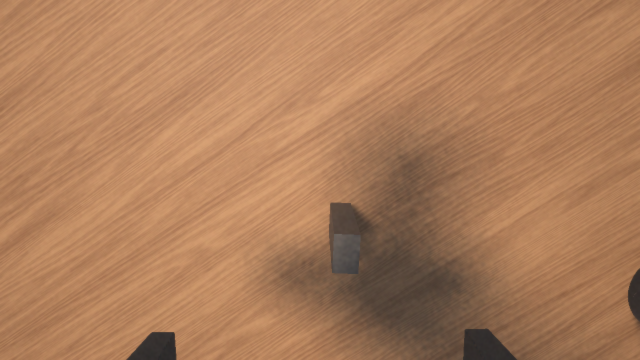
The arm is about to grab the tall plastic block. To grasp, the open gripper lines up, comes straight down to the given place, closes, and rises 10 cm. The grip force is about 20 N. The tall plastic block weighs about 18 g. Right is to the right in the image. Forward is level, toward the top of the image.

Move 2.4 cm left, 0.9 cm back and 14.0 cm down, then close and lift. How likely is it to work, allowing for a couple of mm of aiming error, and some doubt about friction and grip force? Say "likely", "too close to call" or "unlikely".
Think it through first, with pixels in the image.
Open fingertips: [210, 237] and [347, 235]
Their height above the table: 3.3 cm
Way in: a finger hits the tall plastic block at [353, 243].
Answer: unlikely

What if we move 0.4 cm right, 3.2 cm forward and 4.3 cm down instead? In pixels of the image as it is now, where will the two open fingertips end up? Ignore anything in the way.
[219, 211] and [443, 209]

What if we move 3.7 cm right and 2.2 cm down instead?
[308, 319] and [554, 317]

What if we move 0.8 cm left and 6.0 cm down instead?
[201, 274] and [398, 272]

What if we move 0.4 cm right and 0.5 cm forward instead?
[190, 340] and [478, 337]
